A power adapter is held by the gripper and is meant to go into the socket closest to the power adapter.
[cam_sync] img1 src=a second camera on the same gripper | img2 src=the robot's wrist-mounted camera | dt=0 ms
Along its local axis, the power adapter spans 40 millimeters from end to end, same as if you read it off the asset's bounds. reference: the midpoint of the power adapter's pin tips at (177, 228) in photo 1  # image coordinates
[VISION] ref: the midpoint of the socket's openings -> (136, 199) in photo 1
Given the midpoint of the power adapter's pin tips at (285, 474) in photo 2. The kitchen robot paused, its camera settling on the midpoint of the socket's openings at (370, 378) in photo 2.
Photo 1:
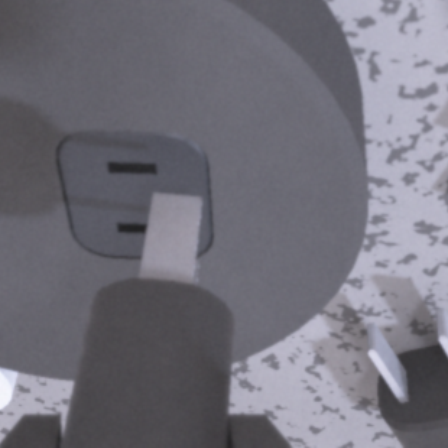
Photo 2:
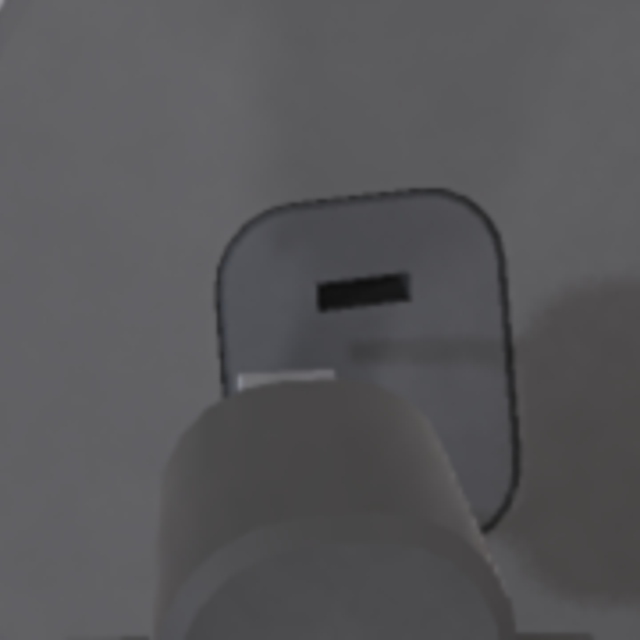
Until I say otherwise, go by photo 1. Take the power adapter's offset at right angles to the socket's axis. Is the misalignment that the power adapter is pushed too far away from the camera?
No
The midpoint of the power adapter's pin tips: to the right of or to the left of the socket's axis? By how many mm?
right, 6.2 mm
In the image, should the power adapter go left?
Yes
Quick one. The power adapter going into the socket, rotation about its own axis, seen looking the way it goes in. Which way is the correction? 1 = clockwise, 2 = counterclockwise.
2
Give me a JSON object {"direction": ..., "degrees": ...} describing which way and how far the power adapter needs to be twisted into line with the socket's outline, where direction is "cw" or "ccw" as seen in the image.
{"direction": "ccw", "degrees": 5}
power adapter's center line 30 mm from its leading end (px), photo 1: (148, 435)
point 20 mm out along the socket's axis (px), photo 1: (114, 314)
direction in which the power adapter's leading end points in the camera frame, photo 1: [0.13, -0.63, 0.77]
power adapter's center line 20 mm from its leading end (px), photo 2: (307, 601)
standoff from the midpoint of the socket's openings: 8.0 mm
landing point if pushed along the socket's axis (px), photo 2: (279, 435)
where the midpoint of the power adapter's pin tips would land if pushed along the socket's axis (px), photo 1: (182, 185)
